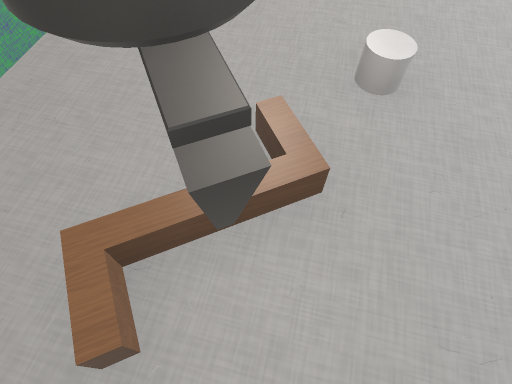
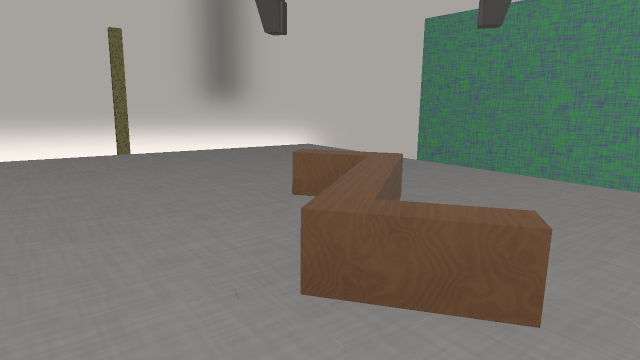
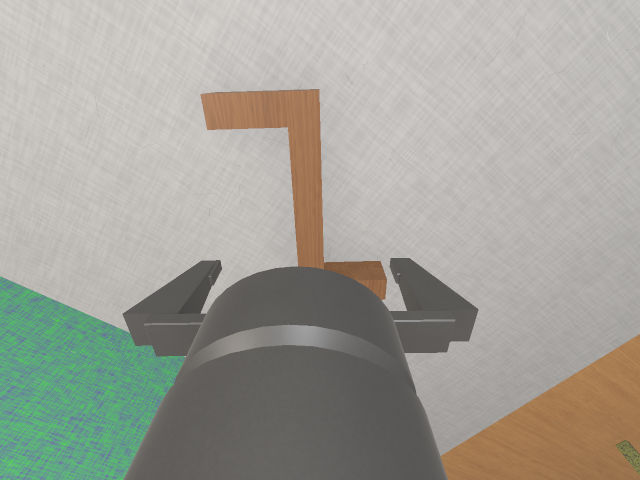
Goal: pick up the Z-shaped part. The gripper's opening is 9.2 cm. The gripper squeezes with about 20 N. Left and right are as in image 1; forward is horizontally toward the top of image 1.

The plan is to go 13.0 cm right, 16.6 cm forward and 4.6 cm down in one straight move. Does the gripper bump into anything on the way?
No
